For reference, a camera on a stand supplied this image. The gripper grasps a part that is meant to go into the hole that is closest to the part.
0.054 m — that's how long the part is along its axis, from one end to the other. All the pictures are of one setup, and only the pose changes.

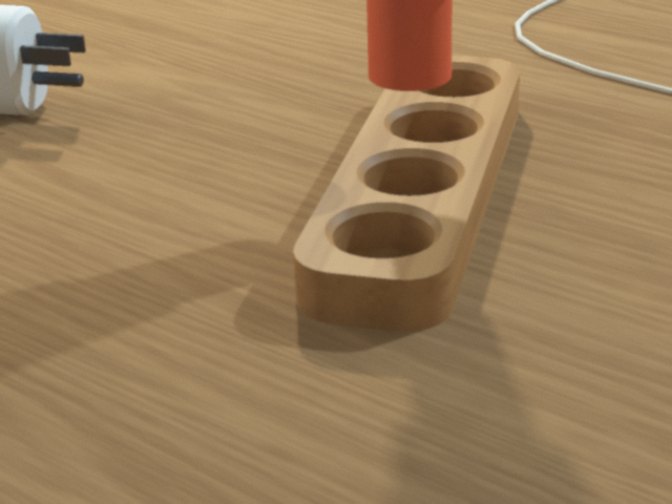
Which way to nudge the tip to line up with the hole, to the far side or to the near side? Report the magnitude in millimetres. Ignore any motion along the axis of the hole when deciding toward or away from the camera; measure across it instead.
0.0 mm

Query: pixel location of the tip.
x=409, y=75

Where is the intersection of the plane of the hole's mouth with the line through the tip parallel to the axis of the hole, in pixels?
x=410, y=171

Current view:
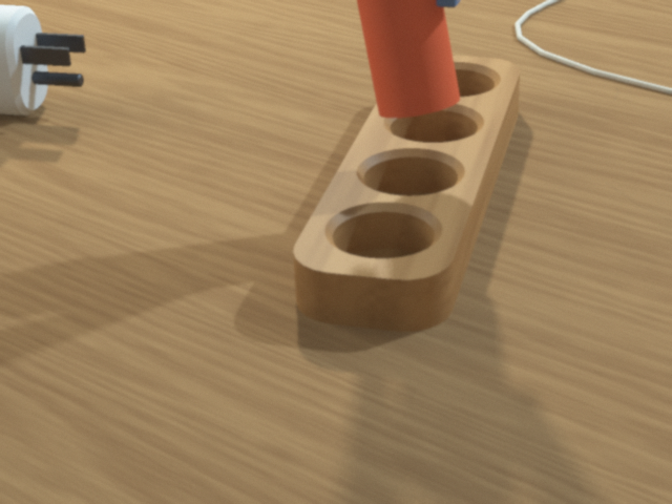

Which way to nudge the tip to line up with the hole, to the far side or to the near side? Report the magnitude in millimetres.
far side, 0.9 mm

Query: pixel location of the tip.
x=419, y=106

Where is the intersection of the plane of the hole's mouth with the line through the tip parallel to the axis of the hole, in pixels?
x=419, y=172
